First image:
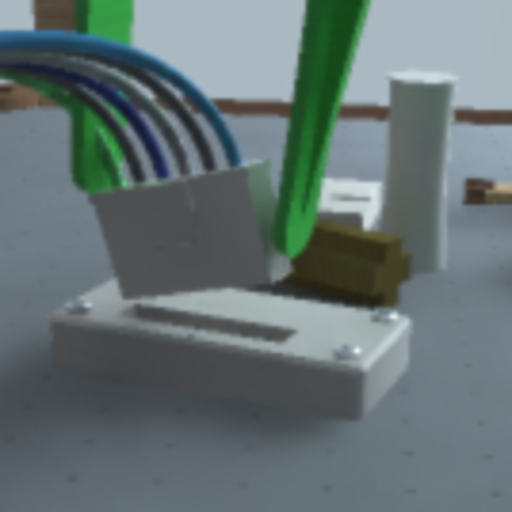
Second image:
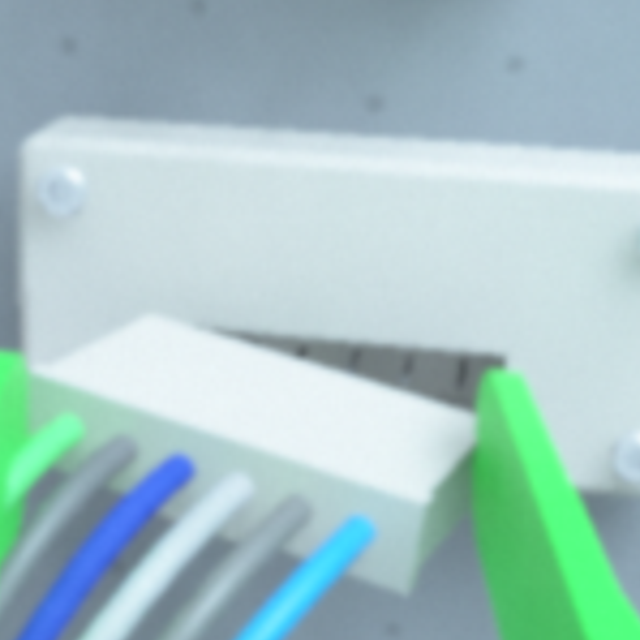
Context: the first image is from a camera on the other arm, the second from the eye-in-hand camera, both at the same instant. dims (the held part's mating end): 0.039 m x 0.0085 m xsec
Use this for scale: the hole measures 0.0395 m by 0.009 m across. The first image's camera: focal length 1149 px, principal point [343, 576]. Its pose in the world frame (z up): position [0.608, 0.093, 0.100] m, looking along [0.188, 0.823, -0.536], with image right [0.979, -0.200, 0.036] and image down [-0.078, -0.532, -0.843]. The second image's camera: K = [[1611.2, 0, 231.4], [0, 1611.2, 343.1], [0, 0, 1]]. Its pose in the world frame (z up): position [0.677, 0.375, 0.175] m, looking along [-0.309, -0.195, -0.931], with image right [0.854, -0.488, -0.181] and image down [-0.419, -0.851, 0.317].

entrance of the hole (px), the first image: [206, 322]
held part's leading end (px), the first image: [205, 287]
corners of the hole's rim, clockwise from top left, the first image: [115, 315], [135, 303], [299, 330], [282, 343]
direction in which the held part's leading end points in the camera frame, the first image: [0.21, 0.88, 0.43]
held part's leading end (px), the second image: [310, 402]
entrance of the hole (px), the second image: [320, 377]
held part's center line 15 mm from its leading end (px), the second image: [247, 449]
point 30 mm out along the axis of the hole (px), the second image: [277, 488]
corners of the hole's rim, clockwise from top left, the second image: [143, 322], [508, 354], [501, 433], [142, 399]
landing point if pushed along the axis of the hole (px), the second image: [320, 377]
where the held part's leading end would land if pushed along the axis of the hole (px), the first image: [206, 322]
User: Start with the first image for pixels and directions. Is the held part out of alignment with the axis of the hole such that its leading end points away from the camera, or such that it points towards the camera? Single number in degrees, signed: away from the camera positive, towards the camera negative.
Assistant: -8
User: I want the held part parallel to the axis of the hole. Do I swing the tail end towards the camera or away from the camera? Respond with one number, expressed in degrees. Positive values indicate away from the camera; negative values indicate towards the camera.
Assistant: -8
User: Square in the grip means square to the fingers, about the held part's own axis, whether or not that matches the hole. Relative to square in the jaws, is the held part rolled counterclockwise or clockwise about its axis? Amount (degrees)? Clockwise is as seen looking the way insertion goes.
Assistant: 7 degrees clockwise
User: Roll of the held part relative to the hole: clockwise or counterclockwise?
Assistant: clockwise
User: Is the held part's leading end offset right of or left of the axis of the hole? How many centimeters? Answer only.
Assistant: 0.00 cm
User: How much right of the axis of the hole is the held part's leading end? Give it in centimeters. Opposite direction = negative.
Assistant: 0.00
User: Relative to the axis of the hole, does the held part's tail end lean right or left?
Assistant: left
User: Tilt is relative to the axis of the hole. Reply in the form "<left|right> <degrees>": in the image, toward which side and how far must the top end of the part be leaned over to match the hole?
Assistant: right 14
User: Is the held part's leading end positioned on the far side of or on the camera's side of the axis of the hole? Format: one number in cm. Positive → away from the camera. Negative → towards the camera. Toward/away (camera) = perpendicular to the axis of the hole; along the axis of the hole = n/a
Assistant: 0.00
